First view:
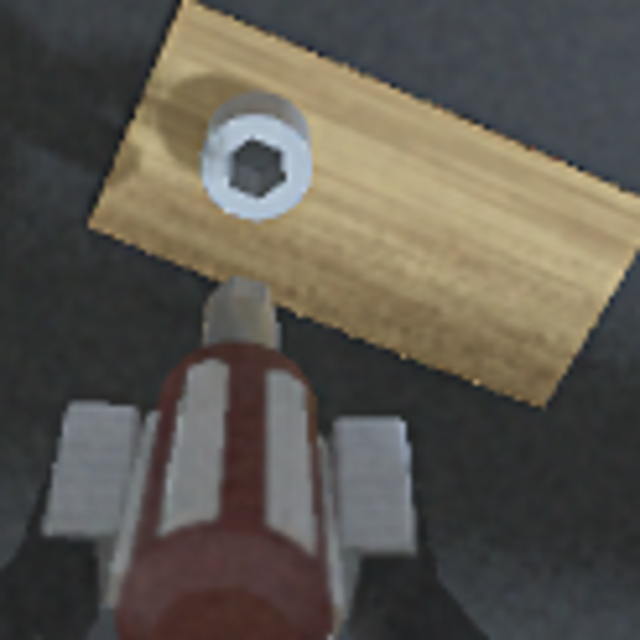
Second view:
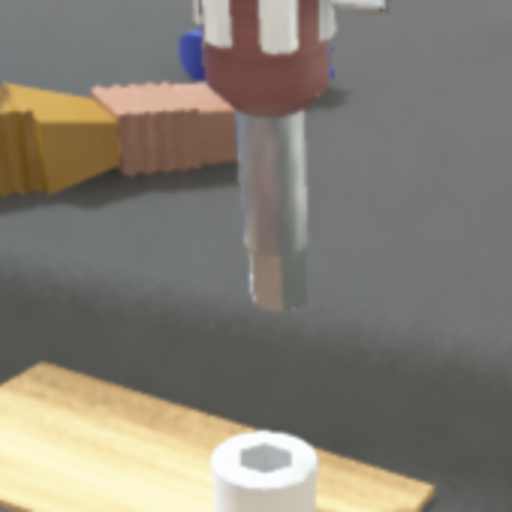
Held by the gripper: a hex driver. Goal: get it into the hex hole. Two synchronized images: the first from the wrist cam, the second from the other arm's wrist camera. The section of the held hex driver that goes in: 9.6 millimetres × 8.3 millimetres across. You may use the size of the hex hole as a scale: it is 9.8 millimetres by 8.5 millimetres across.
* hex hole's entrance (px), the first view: [255, 168]
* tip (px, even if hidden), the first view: [241, 306]
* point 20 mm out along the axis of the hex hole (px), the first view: [250, 220]
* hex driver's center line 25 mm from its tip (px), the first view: [238, 379]
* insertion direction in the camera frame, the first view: [0.08, -0.28, 0.96]
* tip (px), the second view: [279, 298]
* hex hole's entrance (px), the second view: [265, 458]
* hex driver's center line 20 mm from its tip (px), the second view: [273, 177]
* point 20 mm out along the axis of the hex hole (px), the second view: [263, 344]
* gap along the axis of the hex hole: 22.3 mm
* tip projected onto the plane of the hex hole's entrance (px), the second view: [280, 422]
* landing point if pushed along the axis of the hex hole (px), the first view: [249, 240]
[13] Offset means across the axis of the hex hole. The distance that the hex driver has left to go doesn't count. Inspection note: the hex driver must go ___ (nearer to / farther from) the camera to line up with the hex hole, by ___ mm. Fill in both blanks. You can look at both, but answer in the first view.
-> Nearer to, 11.6 mm
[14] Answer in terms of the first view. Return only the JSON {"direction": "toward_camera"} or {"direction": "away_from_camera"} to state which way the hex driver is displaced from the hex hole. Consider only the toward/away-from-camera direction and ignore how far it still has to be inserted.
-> {"direction": "away_from_camera"}
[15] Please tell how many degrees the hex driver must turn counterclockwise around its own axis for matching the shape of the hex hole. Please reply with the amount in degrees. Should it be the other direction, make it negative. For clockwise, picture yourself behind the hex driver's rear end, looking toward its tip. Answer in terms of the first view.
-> -6.7
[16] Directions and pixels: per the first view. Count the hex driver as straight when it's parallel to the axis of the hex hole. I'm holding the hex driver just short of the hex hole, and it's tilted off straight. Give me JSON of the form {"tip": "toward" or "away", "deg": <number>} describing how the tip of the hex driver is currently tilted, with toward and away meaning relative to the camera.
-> {"tip": "away", "deg": 6.9}
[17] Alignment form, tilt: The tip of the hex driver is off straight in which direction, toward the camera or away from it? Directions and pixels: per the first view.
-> The tip is off straight by 6.9° away from the camera.
